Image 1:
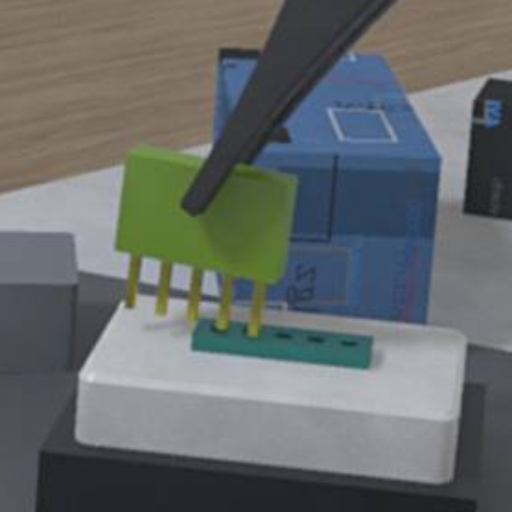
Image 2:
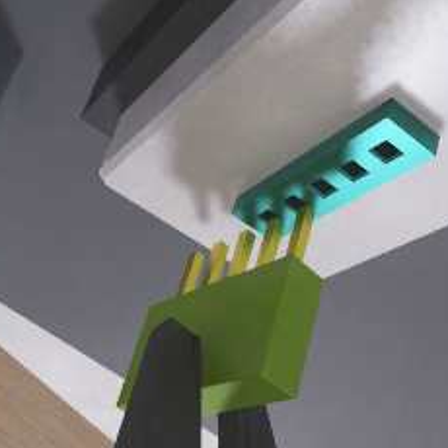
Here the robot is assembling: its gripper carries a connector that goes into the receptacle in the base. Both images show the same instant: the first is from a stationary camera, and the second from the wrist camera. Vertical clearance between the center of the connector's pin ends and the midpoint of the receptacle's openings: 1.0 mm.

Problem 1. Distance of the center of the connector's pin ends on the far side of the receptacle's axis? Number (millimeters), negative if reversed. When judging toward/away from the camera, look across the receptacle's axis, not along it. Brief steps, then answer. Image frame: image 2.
Image 2: leading end at [248, 234], receptacle at [322, 188]
Image 1: leading end at [191, 320], receptacle at [283, 335]
Let g be the gap along the axis, d the offset away from image 2's camera, and s the offset to the right in image 2
s ≈ -11.5 mm
In image 2 it looks 12.4 mm out along the axis: 0.8 g + 0.6 d + 0.03 s = 12.4
In image 1 it looks -22.8 mm across the axis (right is positive): -0.91 d + 0.41 s = -22.8
Solving: g = 1.0 mm, d = 19.9 mm
So: 19.9

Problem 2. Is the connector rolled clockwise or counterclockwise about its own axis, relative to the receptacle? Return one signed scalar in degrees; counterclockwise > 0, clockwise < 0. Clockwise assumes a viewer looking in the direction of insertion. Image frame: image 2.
-9

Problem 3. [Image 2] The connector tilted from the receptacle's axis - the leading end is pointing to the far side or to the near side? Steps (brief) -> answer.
If it were straight, the connector would be seen about 57° from end-on
It's seen about 54° from end-on
Its back end leans 57 - 54 = 3° to the near side, so its leading end points to the far side
So: far side
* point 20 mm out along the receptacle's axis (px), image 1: [290, 256]
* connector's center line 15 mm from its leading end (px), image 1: [199, 262]
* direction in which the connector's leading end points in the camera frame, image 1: [-0.14, 0.98, 0.12]
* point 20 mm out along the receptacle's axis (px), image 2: [298, 280]
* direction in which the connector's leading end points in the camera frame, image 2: [0.26, -0.86, 0.43]
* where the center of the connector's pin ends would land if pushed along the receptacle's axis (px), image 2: [249, 230]
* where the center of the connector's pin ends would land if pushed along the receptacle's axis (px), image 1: [191, 325]
